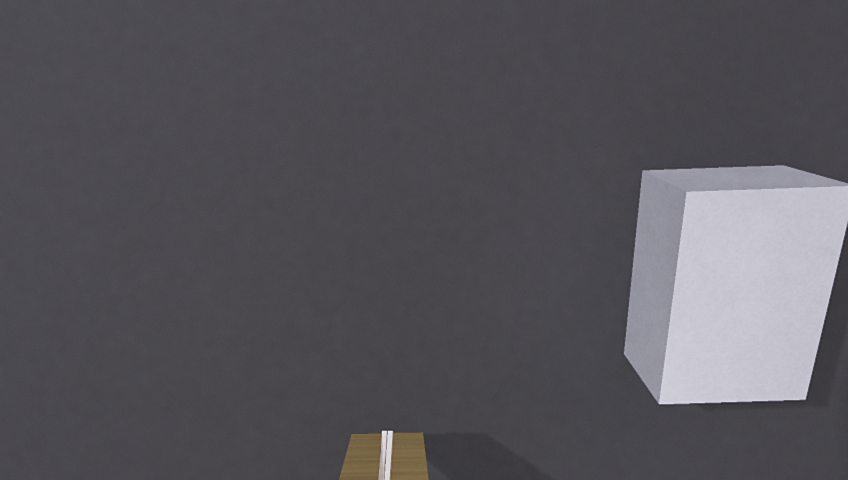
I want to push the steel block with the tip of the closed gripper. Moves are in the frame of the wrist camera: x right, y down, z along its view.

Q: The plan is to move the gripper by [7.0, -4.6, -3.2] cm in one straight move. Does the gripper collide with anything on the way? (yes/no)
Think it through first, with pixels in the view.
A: Path of the gripper's tip: [388, 440] to [776, 247]
Height above the table: 1.4 cm to 2.9 cm
Nothing is in the way.
Answer: no
